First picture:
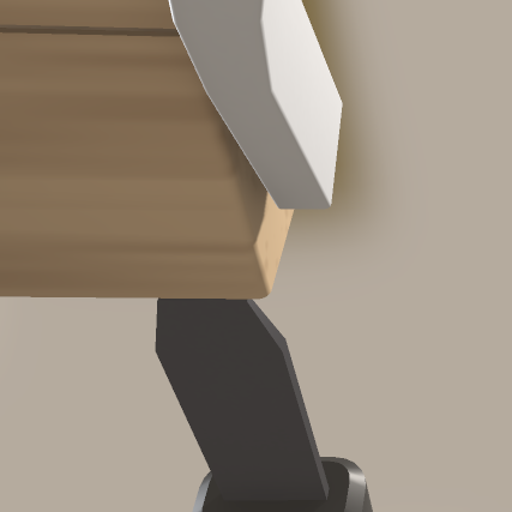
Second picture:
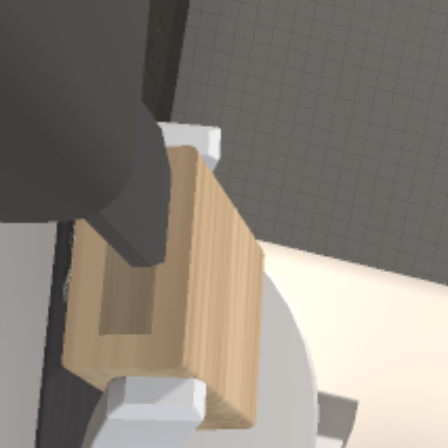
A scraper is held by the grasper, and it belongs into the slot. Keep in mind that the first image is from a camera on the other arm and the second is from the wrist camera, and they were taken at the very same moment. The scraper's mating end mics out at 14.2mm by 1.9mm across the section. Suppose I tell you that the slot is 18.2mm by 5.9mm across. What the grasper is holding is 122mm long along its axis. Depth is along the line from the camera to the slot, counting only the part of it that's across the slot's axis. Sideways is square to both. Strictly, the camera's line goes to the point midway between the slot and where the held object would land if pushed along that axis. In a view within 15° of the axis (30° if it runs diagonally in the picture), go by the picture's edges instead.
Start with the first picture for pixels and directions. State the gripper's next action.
Shift the scraper 3.5 mm left and 5.8 mm to the near side. Then slide it straight in.
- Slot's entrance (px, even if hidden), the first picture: (140, 244)
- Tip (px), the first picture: (203, 297)
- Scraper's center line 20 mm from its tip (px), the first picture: (244, 406)
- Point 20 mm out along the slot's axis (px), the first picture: (197, 378)
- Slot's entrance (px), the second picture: (131, 254)
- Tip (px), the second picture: (164, 217)
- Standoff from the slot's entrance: 14.5 mm
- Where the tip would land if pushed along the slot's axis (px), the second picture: (191, 250)
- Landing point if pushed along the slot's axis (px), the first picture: (165, 195)

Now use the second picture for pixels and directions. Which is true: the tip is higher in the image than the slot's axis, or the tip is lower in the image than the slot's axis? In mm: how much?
0.4 mm higher

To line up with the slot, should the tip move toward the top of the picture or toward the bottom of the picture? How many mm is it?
0.4 mm down
